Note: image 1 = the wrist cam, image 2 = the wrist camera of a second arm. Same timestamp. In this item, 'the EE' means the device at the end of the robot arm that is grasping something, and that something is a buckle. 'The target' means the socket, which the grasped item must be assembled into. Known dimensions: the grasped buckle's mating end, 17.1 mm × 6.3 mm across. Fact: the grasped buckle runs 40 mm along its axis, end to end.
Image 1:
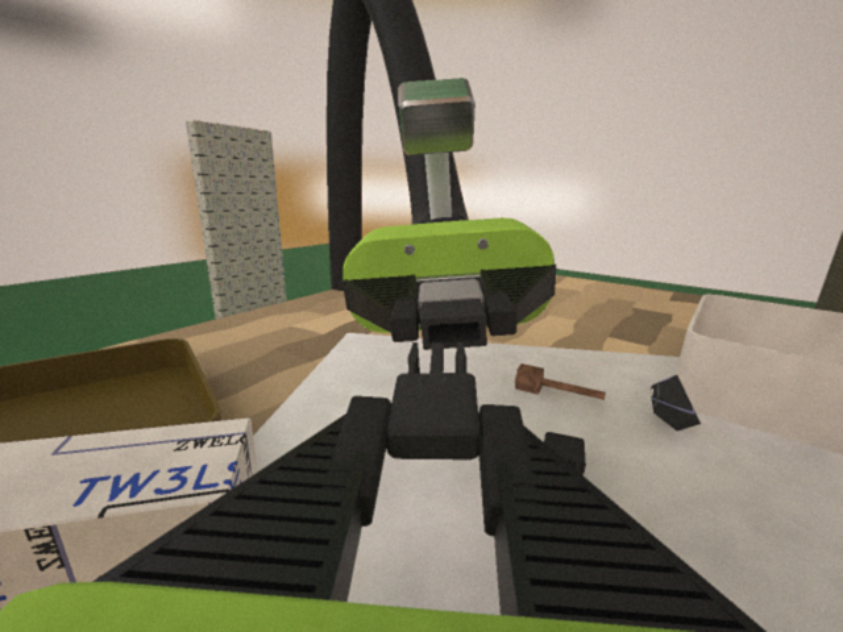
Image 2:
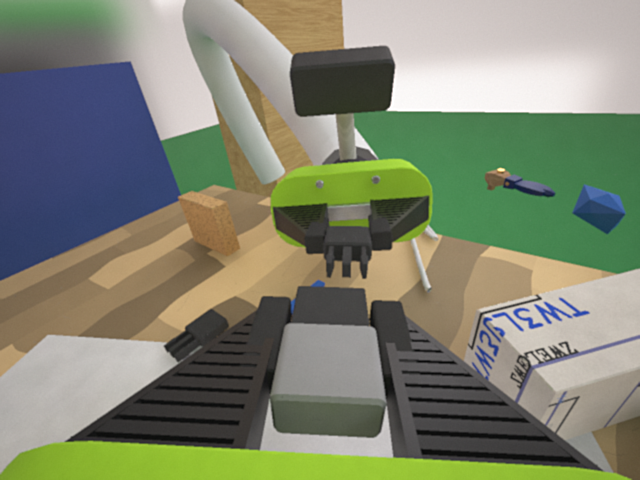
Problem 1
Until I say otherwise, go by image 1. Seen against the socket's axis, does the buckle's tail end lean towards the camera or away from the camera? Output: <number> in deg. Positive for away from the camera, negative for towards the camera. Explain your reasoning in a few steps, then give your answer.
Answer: If it were straight, the buckle would be seen about 26° from end-on
It's seen about 33° from end-on
Its tail end leans 33 - 26 = 7° away from the camera, so its tip points towards the camera
So: 7
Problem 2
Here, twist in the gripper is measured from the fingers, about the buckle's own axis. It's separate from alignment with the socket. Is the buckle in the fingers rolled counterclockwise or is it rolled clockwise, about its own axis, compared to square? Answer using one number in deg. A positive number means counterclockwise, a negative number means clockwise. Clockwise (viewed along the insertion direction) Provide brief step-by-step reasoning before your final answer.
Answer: Across its tip, its midline runs from (413, 351) to (463, 350)
Square in the fingers, that would run from (413, 349) to (463, 352)
So it's rolled about 5° counterclockwise
So: 5
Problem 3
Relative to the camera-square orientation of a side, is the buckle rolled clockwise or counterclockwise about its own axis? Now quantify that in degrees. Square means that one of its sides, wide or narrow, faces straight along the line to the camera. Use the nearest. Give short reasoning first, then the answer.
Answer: Across its tip, its midline runs from (413, 351) to (463, 350)
Square to the camera, that would run from (413, 349) to (463, 352)
So it's rolled about 5° counterclockwise
So: counterclockwise, 5°
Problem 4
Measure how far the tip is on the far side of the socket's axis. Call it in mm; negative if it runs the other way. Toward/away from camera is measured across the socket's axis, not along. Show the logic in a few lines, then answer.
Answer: Image 1: tip at (438, 351), socket at (454, 333)
Image 2: tip at (346, 271), socket at (330, 300)
Let g be the gap along the axis, d the offset away from image 1's camera, and s the offset to the right in image 1
s ≈ -5.6 mm
In image 1 it looks 4.9 mm out along the axis: 0.4 g + 0.92 d + 0.05 s = 4.9
In image 2 it looks 11.3 mm out along the axis: 0.65 g - 0.76 d + 0.01 s = 11.3
Solving: g = 15.9 mm, d = -1.3 mm
So: -1.3
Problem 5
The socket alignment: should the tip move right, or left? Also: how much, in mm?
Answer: right, 5.6 mm
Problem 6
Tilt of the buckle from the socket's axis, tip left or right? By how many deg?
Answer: right, 3°
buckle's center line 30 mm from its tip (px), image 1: (434, 418)
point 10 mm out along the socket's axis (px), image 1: (455, 345)
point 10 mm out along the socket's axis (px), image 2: (331, 282)
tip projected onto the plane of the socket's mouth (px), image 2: (347, 298)
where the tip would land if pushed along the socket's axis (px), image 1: (437, 330)
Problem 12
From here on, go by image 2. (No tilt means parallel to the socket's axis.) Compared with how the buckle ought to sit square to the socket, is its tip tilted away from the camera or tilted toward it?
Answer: Toward it
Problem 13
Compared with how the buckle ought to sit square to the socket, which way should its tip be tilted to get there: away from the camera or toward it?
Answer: Away from the camera
